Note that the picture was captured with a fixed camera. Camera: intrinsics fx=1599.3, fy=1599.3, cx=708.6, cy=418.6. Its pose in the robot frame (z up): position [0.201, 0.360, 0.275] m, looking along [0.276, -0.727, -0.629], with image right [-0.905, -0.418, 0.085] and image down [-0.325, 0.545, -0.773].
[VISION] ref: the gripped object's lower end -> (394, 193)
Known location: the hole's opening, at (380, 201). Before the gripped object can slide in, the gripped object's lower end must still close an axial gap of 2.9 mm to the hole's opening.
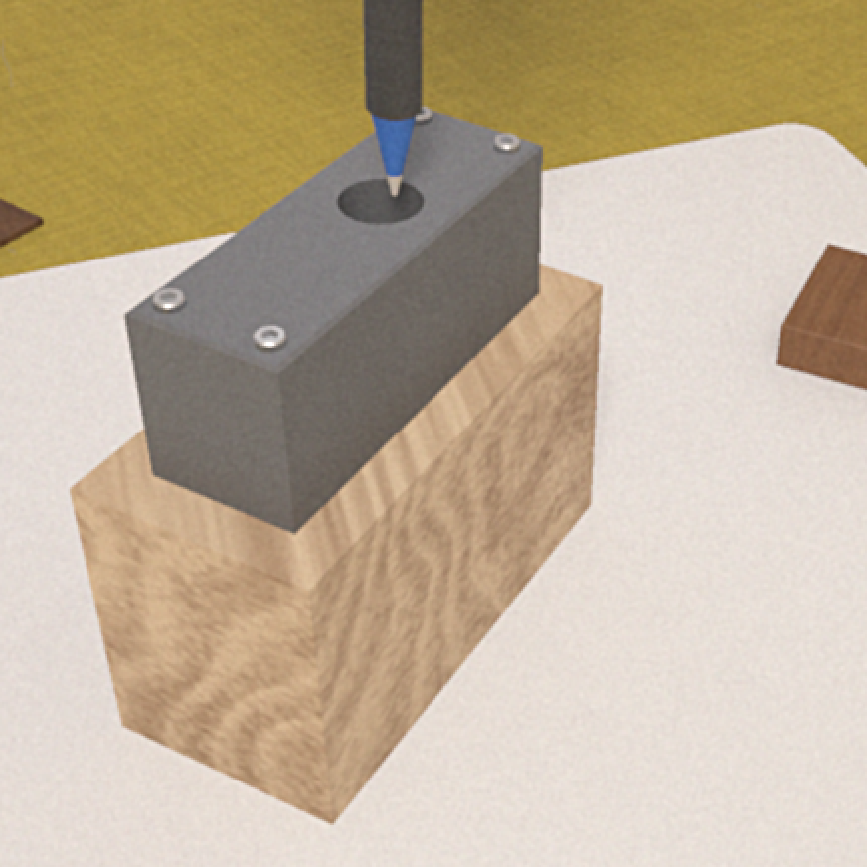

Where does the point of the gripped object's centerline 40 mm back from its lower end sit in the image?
(393, 4)

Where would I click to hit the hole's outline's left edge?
(337, 202)

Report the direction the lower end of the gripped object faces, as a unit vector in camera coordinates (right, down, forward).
[-0.12, 0.75, 0.65]

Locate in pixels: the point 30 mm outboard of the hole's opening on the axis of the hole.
(373, 60)

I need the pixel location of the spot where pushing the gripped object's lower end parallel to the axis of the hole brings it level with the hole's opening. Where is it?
(394, 206)

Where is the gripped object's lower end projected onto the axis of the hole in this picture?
(380, 188)

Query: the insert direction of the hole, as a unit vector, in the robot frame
[0.00, 0.00, -1.00]

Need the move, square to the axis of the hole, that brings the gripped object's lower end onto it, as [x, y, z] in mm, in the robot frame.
[3.4, -0.3, 0.0]

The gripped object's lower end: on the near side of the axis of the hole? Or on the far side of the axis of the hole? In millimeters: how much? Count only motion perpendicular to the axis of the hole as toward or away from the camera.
Near side, 2.2 mm

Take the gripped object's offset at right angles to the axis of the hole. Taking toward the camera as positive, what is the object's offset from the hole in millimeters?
2.2 mm

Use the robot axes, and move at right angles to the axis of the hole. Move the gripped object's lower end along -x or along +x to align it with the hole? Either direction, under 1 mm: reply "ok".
+x

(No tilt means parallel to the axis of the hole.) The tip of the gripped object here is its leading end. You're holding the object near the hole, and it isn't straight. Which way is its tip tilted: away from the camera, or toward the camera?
away

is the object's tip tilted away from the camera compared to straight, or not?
yes
